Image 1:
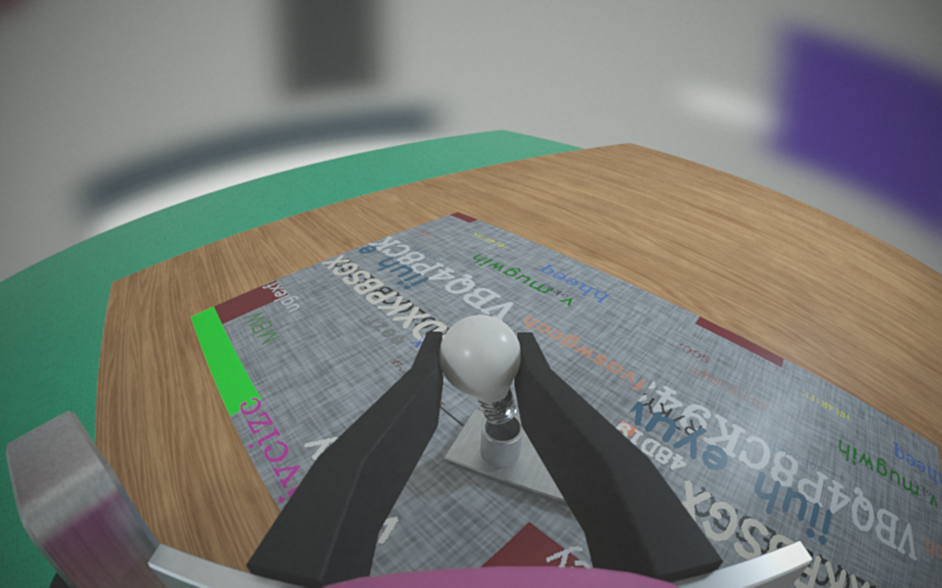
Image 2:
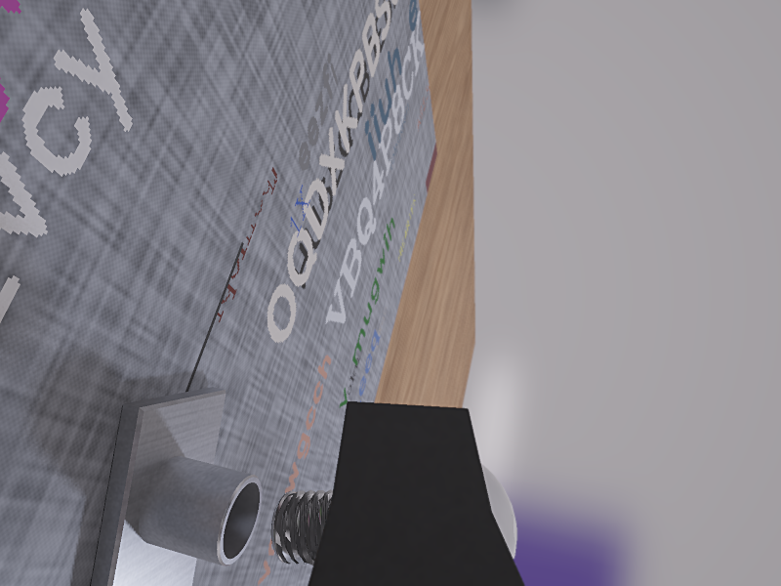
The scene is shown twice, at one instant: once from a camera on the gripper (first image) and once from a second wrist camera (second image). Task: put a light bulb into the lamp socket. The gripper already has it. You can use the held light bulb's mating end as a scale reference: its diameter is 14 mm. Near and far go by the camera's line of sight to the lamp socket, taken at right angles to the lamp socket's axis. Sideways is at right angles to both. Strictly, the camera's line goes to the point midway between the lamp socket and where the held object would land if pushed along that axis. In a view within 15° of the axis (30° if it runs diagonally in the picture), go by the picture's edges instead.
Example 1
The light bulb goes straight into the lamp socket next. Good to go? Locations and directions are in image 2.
Not yet. Tilt the light bulb's rear end 11.8 degrees down in the image and 11.8 degrees away from the camera, pivoting on its leading end. Shift the light bulb 1 mm down in the image and 1 mm away from the camera. Then guide it straight in.
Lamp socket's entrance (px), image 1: (502, 426)
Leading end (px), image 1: (500, 411)
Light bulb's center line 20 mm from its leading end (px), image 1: (487, 377)
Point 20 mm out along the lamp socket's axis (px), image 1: (506, 395)
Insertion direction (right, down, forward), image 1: [-0.01, 0.84, 0.54]
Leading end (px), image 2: (287, 526)
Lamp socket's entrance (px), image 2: (242, 519)
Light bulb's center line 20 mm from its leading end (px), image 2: (380, 527)
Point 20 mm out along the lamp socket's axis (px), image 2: (333, 544)
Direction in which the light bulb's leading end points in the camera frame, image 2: [-0.94, 0.11, 0.31]
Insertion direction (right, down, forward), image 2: [-0.96, -0.16, 0.23]
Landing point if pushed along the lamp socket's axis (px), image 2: (241, 514)
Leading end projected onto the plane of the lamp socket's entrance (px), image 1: (498, 426)
